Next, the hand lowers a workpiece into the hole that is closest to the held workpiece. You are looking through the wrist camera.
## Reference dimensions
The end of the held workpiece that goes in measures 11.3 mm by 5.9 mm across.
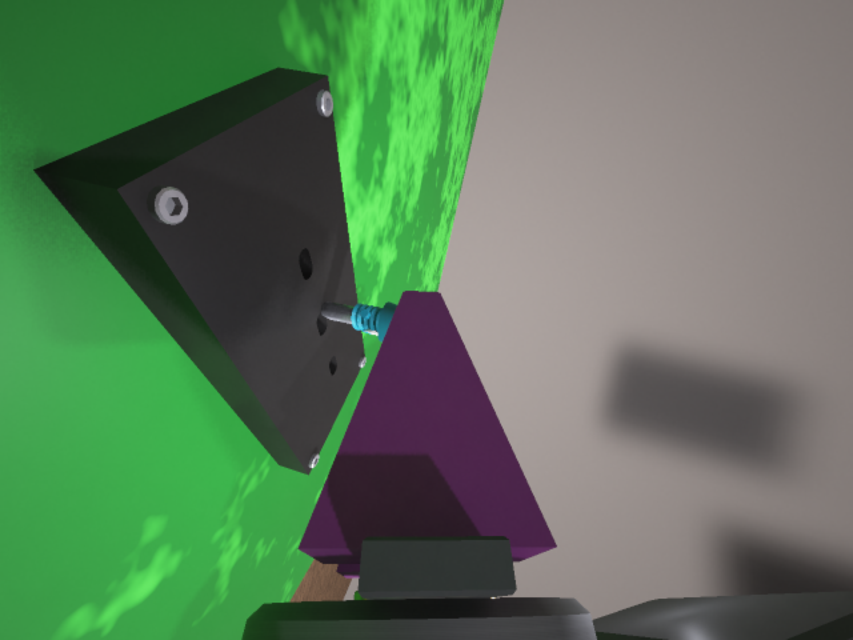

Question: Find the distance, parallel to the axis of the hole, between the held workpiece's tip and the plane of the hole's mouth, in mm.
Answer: 1 mm

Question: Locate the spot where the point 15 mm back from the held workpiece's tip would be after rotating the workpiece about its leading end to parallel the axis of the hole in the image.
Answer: x=363, y=319

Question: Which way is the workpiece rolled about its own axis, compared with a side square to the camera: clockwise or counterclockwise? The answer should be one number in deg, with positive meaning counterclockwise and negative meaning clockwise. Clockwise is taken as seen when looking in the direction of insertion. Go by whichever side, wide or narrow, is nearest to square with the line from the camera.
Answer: -10

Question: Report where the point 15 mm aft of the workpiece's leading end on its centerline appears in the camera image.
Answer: x=363, y=317

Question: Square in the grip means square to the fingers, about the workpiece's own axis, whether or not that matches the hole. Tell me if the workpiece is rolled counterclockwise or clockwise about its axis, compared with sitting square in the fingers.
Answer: Counterclockwise

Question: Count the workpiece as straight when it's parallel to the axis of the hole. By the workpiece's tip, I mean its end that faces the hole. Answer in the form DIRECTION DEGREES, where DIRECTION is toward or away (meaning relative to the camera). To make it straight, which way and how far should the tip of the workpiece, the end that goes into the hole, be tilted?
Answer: toward 5

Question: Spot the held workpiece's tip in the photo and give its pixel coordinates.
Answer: x=327, y=310

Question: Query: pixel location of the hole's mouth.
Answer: x=322, y=323

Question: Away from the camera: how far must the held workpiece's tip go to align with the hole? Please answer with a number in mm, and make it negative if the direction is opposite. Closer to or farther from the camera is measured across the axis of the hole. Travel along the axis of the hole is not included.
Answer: 0

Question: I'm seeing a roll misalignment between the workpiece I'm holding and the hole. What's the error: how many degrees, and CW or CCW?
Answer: 29° CCW

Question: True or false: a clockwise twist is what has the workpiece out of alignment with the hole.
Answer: False

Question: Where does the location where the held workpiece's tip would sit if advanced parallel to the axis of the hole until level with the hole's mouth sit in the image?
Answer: x=326, y=310

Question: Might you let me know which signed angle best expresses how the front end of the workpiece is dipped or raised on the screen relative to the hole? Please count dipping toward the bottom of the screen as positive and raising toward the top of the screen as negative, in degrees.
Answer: +3°

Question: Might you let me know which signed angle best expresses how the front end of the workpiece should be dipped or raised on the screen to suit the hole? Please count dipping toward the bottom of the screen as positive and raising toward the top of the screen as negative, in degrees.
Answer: -3°

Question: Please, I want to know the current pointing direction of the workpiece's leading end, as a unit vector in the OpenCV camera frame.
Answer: [-0.96, -0.18, 0.21]
